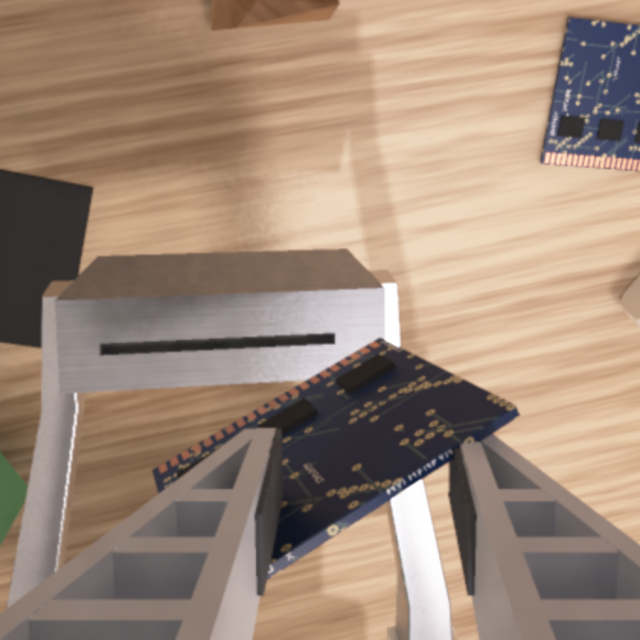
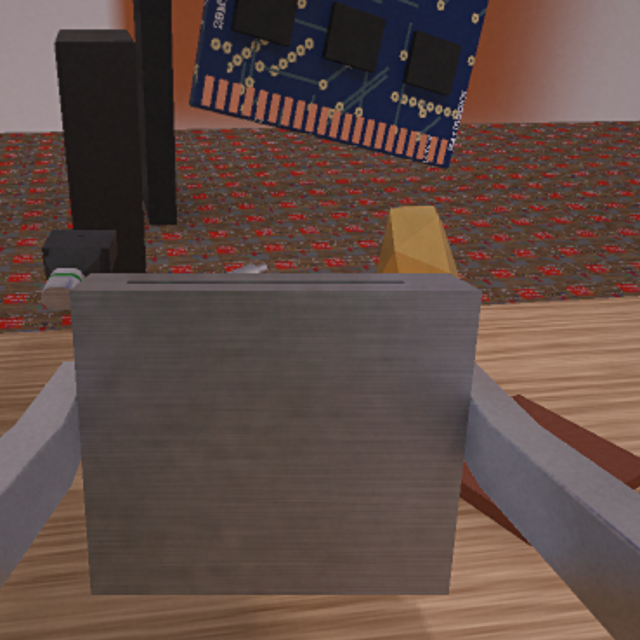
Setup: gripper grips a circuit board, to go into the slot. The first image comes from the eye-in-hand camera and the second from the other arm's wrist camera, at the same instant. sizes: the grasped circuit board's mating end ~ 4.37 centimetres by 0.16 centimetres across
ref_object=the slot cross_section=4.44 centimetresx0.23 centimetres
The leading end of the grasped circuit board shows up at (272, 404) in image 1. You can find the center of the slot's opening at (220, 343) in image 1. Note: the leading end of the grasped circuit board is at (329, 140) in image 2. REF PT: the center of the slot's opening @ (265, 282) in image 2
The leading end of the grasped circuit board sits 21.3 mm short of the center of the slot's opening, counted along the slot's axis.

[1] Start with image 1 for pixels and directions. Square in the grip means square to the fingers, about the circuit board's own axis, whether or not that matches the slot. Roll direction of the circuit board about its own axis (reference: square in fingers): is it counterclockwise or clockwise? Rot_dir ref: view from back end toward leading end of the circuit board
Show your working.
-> Across its leading end, its midline runs from (155, 472) to (380, 341)
Square in the fingers, that would run from (140, 416) to (391, 393)
So it's rolled about 26° counterclockwise
Final answer: Counterclockwise
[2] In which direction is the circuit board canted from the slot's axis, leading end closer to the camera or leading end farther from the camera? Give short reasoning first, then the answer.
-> Leading end at (272, 404)
30 mm back along its center line: (322, 459)
If it were straight, that would be at (285, 478)
The difference has a component of 12.1 px closer to the camera
At about 7.08 px/mm, that's 12.1 / 7.08 = 1.7 mm
Its back end leans asin(1.7 / 30) = 3° that way, so its leading end points farther from the camera
Final answer: Farther
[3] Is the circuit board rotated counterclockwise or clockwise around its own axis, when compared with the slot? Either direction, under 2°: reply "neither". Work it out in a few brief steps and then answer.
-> Across its leading end, its midline runs from (155, 472) to (380, 341)
Matched to the slot, that would run from (140, 419) to (391, 391)
So it's rolled about 25° counterclockwise
Final answer: Counterclockwise
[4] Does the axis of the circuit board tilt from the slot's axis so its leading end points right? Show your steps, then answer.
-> Leading end at (272, 404)
30 mm back along its center line: (322, 459)
If it were straight, that would be at (285, 478)
The difference has a component of 39.2 px right
At about 7.46 px/mm, that's 39.2 / 7.46 = 5.3 mm
Its back end leans asin(5.3 / 30) = 10° that way, so its leading end points left
Final answer: No
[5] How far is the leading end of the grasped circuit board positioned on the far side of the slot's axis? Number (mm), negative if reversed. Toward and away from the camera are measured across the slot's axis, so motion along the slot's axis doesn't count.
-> 5.7
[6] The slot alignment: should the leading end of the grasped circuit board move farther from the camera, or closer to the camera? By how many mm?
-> Closer, 5.7 mm
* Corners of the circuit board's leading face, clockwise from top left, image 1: (153, 468), (378, 337), (382, 345), (157, 476)
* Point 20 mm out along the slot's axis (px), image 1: (219, 374)
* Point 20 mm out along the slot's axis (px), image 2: (267, 150)
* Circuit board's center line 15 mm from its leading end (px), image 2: (351, 27)
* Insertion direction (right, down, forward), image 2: [0.00, 0.95, 0.32]
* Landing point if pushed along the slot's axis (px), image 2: (323, 287)
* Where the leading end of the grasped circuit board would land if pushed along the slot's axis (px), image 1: (266, 368)
